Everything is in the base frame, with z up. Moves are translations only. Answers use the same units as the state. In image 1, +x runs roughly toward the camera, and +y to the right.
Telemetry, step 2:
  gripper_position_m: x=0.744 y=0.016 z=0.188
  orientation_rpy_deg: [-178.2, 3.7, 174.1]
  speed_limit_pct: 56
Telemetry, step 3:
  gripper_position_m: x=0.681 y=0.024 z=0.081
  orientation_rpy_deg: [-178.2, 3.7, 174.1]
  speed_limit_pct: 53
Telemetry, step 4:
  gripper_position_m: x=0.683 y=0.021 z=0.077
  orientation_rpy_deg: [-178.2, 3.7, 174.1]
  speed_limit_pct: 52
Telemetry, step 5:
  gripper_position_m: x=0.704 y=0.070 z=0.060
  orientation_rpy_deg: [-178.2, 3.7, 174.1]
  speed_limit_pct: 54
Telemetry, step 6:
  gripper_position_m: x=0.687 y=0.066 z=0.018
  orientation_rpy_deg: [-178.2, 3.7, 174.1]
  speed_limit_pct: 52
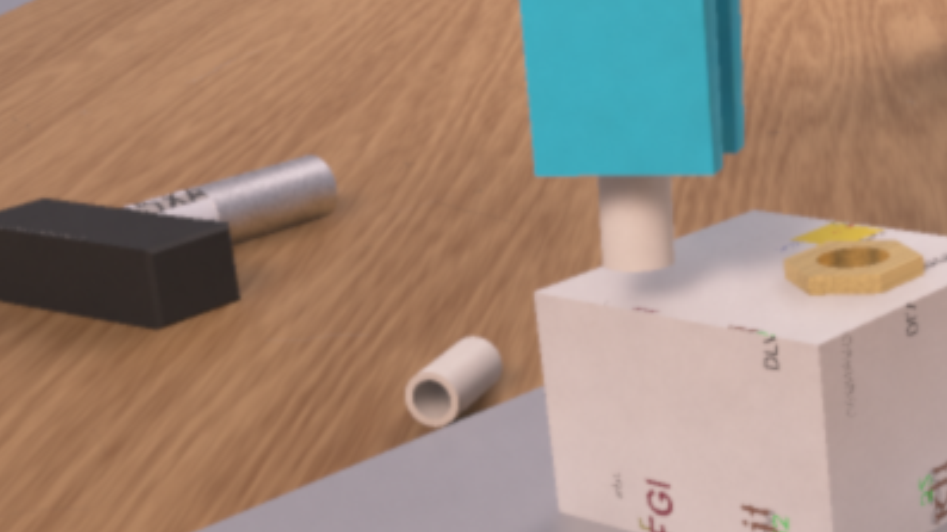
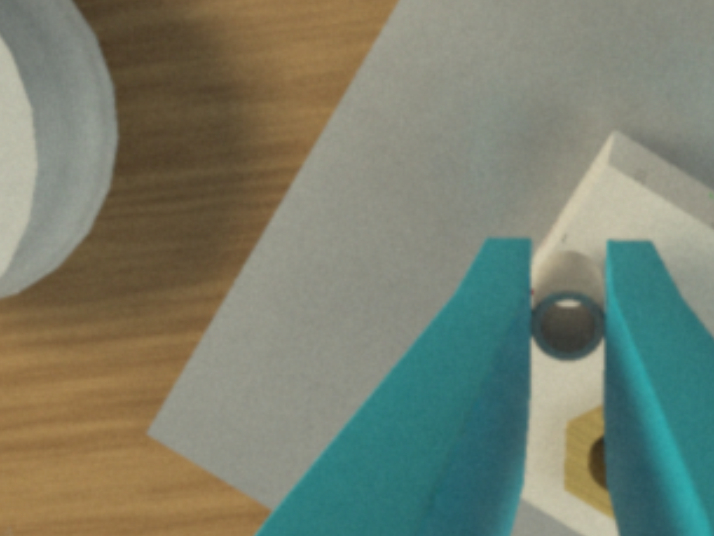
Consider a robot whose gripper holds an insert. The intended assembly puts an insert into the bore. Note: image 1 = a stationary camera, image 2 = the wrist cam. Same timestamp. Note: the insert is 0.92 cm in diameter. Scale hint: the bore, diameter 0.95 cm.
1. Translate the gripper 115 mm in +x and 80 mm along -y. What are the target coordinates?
x=0.802 y=-0.014 z=0.018
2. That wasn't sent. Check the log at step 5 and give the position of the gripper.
x=0.704 y=0.070 z=0.060
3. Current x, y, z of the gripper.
x=0.687 y=0.066 z=0.018
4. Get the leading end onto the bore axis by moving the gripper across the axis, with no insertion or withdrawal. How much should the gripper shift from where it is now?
x=-0.005 y=0.027 z=0.000
